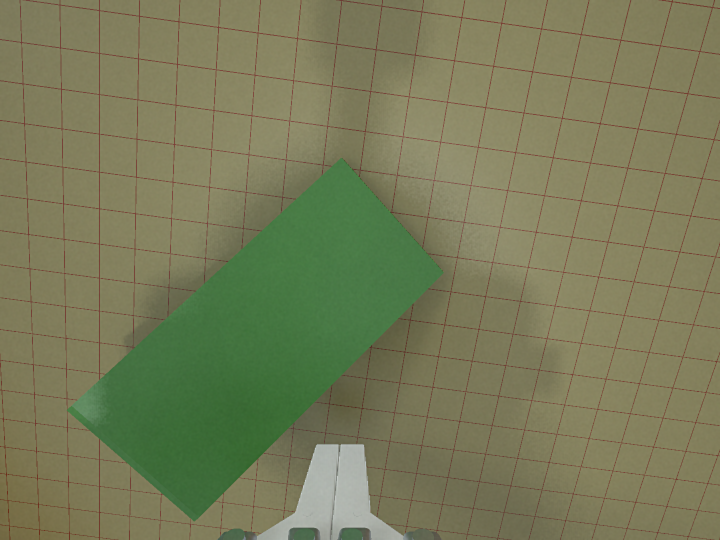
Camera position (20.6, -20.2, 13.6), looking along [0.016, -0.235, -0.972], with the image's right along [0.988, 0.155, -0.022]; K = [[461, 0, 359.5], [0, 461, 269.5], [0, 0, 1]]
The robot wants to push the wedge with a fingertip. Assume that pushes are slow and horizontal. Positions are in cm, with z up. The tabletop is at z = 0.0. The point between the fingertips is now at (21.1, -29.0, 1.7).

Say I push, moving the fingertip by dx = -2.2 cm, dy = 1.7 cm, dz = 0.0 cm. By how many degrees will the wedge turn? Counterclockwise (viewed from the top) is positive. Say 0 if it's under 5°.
0
